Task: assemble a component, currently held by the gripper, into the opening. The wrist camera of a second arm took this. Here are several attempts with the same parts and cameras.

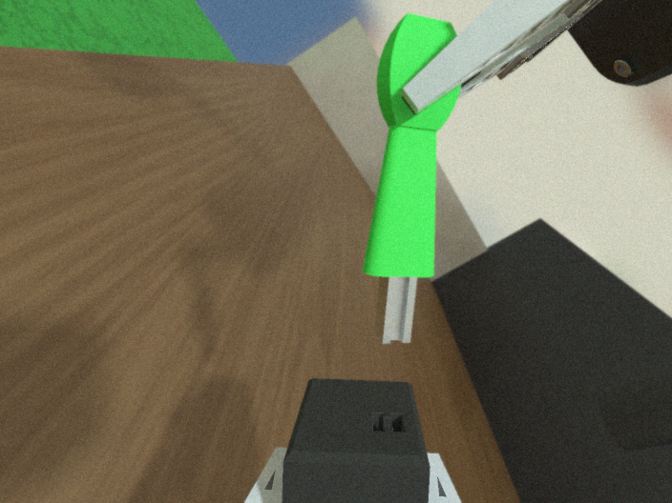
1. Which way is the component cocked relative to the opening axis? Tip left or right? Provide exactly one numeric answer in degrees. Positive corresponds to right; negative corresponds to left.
-3

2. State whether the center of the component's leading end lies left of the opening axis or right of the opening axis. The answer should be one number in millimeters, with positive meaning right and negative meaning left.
0

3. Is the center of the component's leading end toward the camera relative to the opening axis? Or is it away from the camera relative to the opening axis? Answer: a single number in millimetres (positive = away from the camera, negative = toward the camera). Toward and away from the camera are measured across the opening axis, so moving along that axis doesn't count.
-3
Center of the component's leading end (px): (391, 337)
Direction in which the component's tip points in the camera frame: [-0.09, 0.99, 0.11]

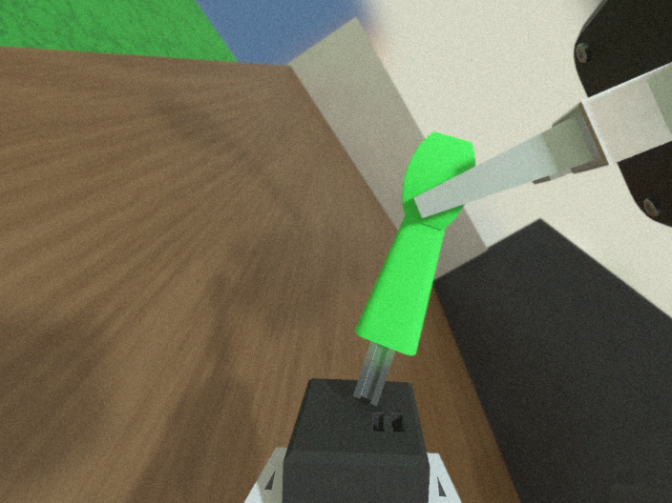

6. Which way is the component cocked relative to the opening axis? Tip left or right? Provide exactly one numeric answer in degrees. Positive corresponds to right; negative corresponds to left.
-15

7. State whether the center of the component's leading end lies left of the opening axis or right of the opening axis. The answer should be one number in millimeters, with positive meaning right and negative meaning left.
-5

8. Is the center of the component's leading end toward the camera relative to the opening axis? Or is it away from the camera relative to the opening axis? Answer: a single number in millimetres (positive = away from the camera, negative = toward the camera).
7
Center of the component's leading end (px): (367, 395)
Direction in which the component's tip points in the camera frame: [-0.30, 0.95, 0.07]

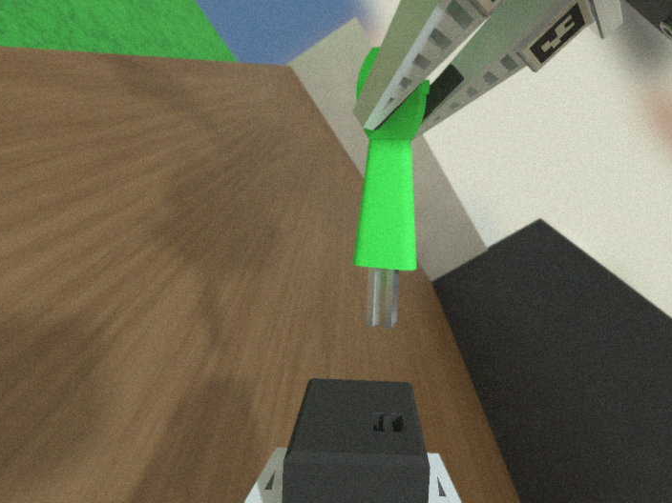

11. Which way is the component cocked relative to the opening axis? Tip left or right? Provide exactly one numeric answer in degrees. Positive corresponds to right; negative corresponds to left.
0

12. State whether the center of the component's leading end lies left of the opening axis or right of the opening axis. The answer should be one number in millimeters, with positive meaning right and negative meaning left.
-3

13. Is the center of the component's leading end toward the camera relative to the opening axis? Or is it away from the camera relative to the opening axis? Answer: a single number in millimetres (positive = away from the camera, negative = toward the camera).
8
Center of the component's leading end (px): (381, 323)
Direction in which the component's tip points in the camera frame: [-0.04, 1.00, 0.07]

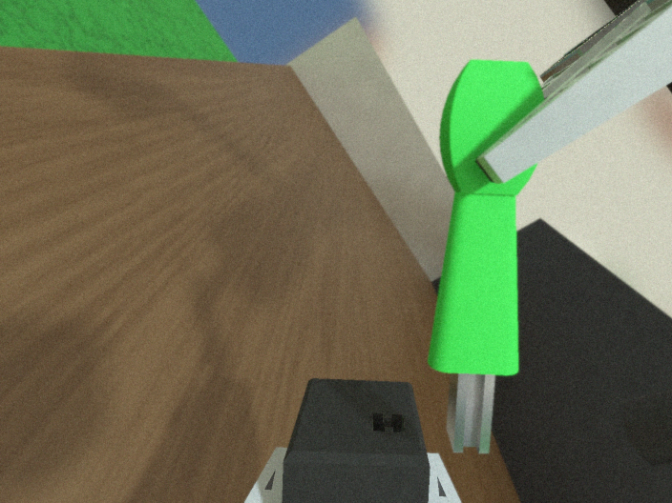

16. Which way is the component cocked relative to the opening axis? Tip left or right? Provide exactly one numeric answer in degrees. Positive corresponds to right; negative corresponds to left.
0

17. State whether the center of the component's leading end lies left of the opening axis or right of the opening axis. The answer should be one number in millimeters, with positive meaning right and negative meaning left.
16

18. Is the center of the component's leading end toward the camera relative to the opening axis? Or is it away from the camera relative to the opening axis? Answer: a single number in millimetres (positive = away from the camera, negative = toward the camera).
-17
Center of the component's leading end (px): (466, 441)
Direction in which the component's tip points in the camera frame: [-0.04, 0.99, 0.10]

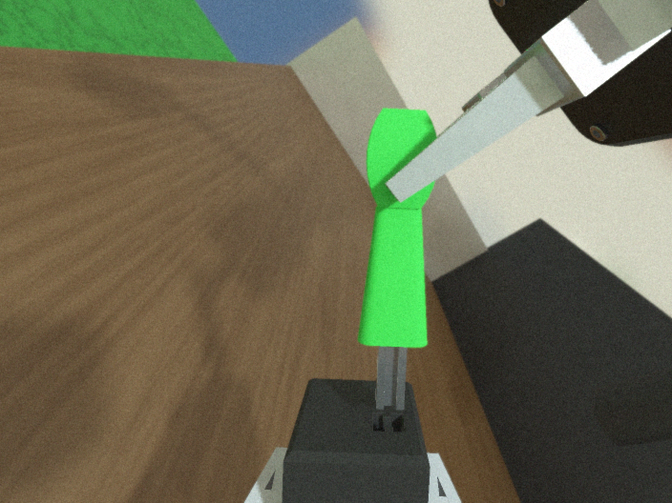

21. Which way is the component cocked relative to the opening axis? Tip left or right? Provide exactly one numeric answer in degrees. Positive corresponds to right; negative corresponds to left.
0

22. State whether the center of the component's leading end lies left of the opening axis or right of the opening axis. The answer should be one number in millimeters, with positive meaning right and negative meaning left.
0

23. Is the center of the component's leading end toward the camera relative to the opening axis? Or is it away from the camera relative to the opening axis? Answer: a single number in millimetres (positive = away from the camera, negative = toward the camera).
0
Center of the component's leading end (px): (389, 402)
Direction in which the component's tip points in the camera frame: [-0.04, 1.00, 0.07]

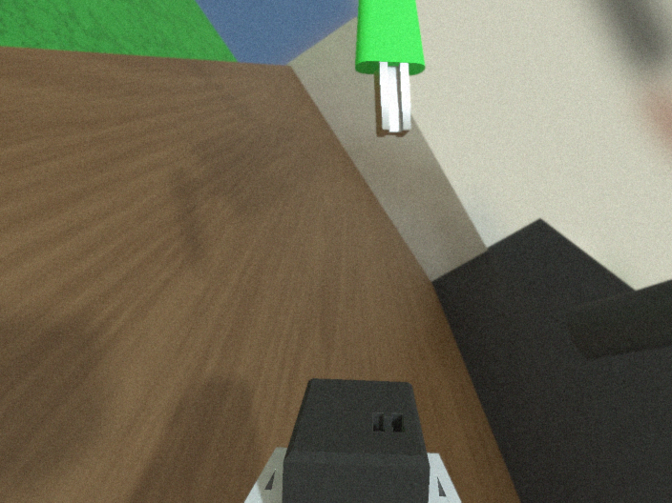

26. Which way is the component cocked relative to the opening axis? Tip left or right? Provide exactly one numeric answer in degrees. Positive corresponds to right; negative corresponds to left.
5

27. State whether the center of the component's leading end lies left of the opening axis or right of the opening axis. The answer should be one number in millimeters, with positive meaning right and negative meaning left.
-2

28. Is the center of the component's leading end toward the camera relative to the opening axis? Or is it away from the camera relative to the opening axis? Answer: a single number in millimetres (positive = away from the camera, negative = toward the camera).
0
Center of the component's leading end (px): (393, 133)
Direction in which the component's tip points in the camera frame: [0.04, 1.00, -0.06]

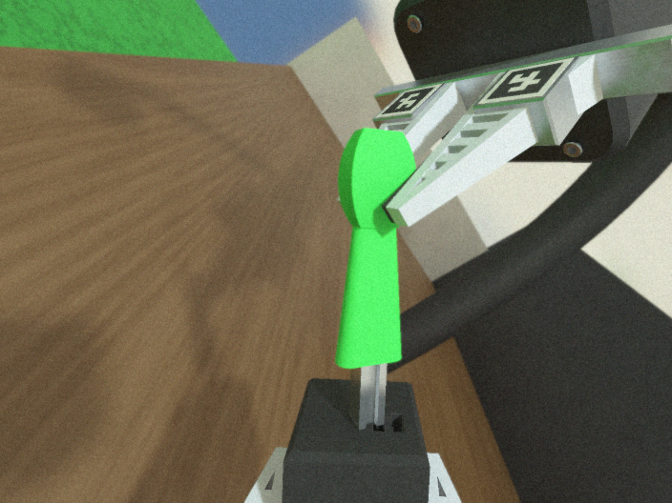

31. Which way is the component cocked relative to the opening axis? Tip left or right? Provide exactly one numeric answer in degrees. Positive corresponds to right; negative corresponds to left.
0

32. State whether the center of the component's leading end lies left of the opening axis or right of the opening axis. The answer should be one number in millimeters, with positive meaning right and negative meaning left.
-5
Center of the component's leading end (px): (366, 420)
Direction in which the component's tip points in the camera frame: [-0.04, 1.00, 0.07]

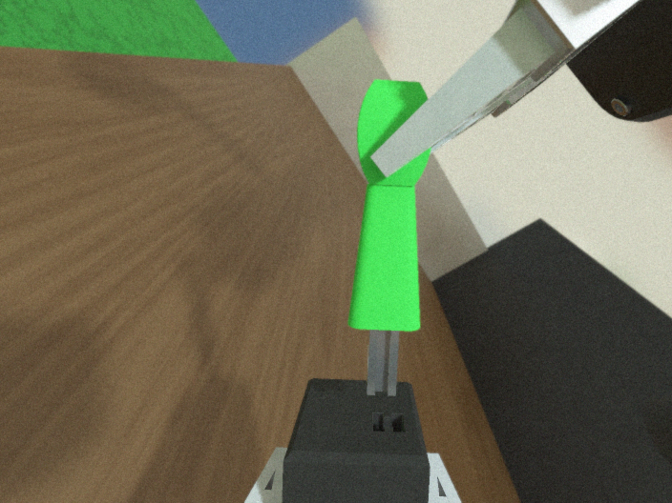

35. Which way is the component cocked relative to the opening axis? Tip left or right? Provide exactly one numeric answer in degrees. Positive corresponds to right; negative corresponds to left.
0

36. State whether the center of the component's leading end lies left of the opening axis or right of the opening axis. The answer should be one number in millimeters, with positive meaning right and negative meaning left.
-2

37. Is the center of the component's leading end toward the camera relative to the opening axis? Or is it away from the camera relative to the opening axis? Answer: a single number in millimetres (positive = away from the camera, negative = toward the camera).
-3
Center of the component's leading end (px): (380, 388)
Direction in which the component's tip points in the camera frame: [-0.05, 1.00, 0.08]
